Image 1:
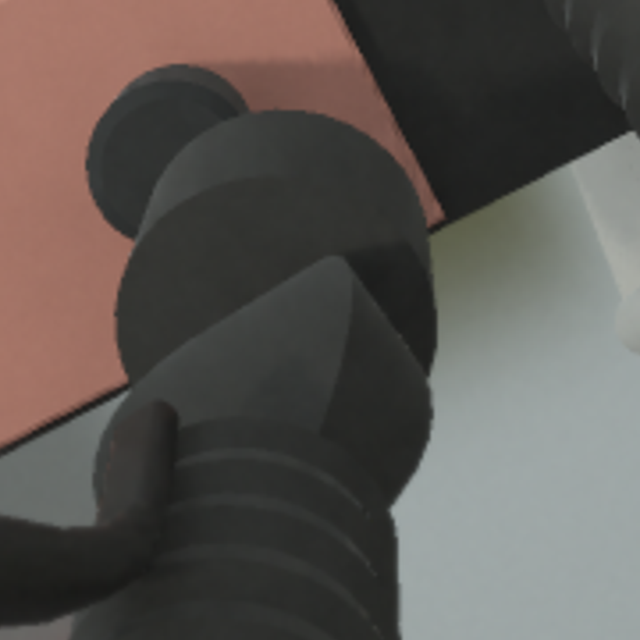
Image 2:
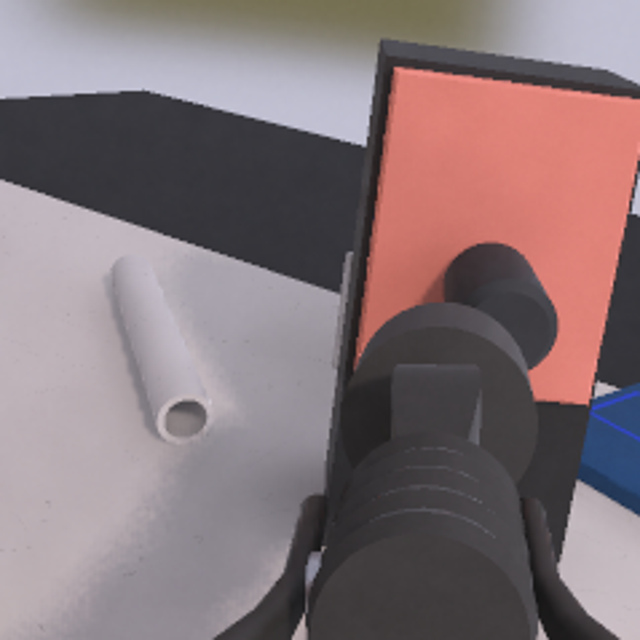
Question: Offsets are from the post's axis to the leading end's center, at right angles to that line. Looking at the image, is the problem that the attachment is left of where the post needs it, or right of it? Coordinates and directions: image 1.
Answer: It's right of it.
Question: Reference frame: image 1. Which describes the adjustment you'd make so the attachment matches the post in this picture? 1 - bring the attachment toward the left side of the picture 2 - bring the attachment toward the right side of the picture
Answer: 1
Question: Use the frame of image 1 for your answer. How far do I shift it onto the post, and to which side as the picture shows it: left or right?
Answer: 13.4 mm to the left
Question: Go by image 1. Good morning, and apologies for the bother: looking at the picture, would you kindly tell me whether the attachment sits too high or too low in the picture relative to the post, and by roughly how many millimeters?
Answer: Too low, by 7.4 mm
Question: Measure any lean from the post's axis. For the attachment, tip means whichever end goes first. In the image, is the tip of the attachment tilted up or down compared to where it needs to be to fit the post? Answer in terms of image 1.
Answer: up
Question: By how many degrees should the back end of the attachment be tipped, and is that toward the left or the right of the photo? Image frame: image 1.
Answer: 4°, toward the right.
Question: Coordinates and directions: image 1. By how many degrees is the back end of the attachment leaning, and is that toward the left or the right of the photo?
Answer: 4°, toward the left.
